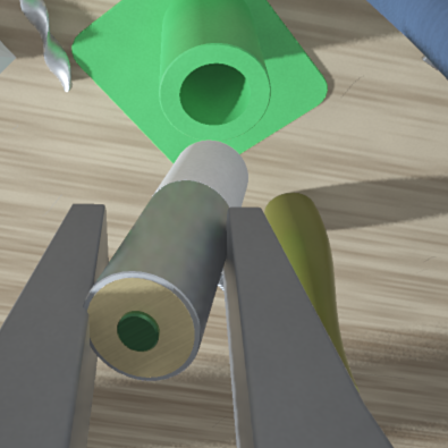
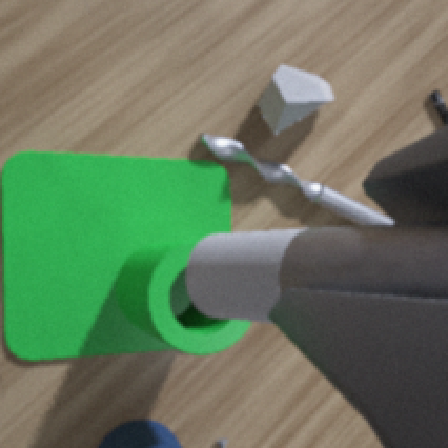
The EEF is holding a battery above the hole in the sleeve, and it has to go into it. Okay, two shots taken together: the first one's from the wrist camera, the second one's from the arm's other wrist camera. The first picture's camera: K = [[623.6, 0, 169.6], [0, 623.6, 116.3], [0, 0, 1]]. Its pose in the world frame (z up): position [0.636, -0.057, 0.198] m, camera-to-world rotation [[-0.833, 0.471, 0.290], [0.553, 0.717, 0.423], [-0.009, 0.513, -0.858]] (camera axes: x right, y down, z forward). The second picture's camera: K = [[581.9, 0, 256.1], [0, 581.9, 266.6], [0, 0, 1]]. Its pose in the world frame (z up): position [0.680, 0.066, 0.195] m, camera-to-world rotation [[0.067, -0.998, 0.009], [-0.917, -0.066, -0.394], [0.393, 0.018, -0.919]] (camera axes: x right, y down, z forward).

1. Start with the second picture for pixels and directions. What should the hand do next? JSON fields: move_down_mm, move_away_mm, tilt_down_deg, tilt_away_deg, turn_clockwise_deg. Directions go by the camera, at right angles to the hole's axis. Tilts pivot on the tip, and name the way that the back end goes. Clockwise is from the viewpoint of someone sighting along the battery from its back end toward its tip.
{"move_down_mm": 5.6, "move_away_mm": 6.3, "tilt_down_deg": 4, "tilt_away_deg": -19, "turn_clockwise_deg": 0}
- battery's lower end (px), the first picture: (211, 175)
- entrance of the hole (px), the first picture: (214, 95)
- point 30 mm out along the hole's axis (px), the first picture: (221, 157)
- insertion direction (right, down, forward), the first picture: [0.01, -0.51, 0.86]
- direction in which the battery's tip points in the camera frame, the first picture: [0.22, -0.26, 0.94]
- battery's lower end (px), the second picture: (218, 275)
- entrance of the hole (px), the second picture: (205, 297)
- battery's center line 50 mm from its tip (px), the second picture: (421, 280)
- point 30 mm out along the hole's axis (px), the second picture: (248, 306)
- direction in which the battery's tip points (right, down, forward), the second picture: [-0.68, 0.00, 0.73]
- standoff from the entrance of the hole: 0.0257 m
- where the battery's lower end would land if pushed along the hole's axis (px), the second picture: (185, 272)
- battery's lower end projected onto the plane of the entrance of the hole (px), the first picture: (206, 120)
